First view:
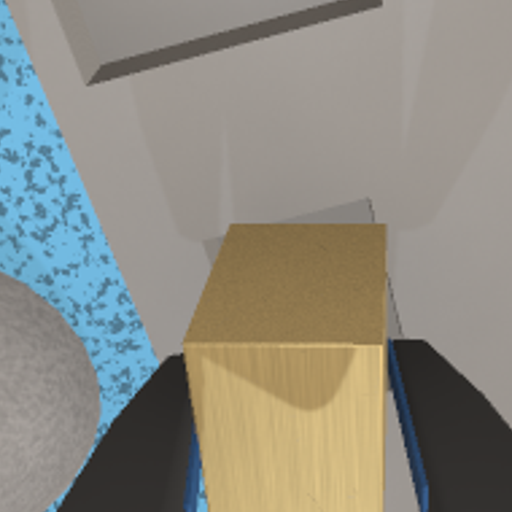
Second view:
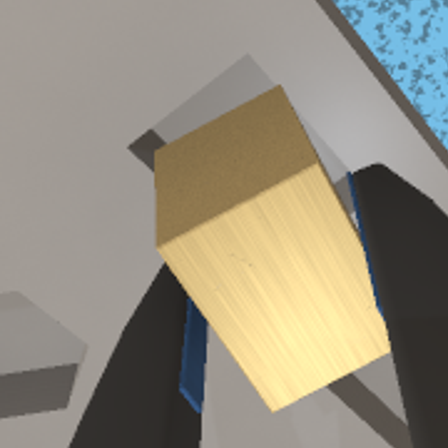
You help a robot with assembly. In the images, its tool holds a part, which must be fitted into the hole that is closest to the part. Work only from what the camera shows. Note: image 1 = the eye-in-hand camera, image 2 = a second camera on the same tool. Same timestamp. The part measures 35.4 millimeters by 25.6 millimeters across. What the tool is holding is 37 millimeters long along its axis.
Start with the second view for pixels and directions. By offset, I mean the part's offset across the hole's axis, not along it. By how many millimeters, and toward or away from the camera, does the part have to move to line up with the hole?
2.1 mm toward the camera.
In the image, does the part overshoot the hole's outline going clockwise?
Yes.
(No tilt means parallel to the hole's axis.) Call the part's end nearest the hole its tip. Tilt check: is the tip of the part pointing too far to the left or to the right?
left
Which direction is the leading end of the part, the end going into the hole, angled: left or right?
left
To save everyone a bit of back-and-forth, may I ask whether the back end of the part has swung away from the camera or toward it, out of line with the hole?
Toward
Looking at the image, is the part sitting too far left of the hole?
No
